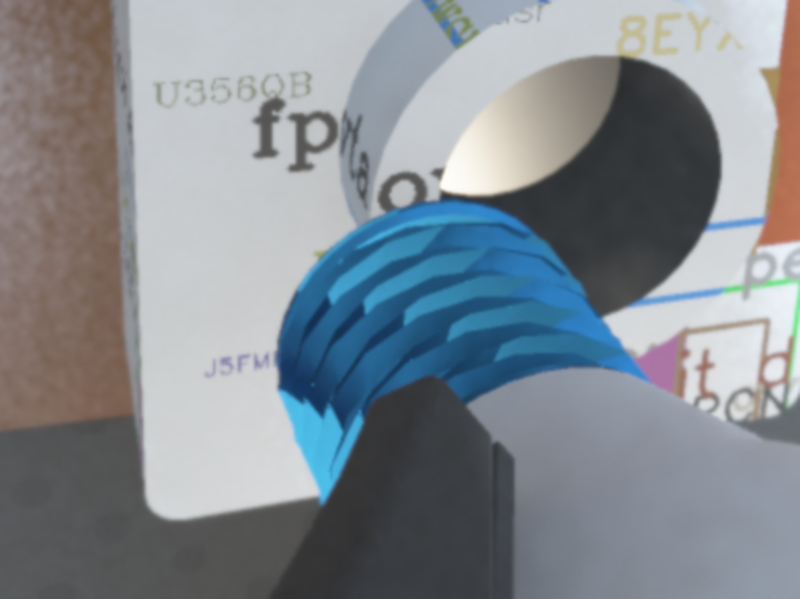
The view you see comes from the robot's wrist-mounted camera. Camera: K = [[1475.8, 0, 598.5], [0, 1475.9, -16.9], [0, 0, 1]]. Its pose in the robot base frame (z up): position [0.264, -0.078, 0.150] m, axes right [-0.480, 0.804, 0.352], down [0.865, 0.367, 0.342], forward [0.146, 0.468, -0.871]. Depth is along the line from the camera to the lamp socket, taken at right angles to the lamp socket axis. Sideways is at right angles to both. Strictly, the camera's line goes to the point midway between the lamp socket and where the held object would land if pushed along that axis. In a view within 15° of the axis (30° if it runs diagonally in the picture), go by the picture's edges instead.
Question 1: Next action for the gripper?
Tilt the grasped bulb's tail end 3 degrees left and 3 degrees to the near side, pivoting on its leading end. Shift the grasped bulb 18.0 mm right. Then slide it straight in.

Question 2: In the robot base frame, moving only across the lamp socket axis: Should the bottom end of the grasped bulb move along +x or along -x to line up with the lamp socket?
-x

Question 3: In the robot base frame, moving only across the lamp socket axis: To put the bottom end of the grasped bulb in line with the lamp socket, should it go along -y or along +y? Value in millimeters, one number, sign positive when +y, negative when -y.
9.9

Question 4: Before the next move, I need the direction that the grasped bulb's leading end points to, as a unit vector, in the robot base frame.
[0.02, -0.07, -1.00]

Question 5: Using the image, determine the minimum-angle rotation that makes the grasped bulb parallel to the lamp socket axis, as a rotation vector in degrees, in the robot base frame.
[4, 1, 0]

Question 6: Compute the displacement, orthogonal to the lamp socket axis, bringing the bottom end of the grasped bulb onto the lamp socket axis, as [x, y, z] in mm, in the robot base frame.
[-15.0, 9.9, 0.0]
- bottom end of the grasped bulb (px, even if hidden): [419, 325]
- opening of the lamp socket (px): [584, 194]
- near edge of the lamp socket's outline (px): [522, 78]
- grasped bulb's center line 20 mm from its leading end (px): [504, 472]
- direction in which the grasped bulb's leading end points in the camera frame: [-0.42, -0.35, 0.84]
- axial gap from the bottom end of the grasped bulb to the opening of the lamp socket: 3.2 mm
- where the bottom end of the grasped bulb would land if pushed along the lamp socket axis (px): [410, 305]
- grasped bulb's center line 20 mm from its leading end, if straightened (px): [486, 472]
